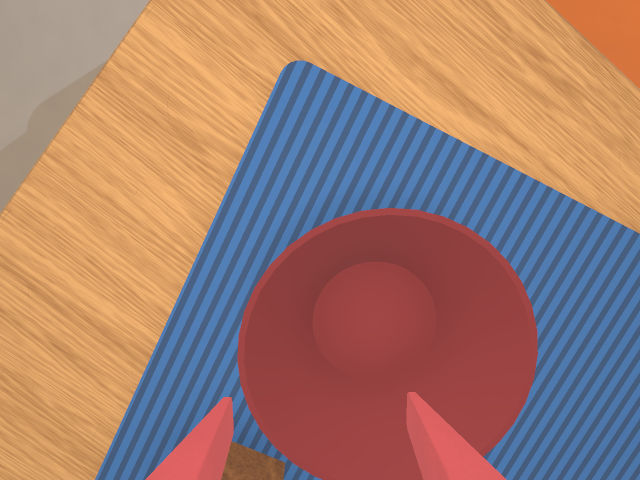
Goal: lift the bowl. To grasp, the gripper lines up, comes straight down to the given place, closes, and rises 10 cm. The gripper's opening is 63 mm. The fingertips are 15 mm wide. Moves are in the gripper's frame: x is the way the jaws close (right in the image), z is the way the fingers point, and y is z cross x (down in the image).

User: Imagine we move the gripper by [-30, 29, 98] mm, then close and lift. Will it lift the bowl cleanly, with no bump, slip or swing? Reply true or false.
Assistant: false

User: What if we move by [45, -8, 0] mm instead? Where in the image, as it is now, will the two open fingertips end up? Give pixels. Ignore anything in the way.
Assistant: [355, 389] and [530, 384]
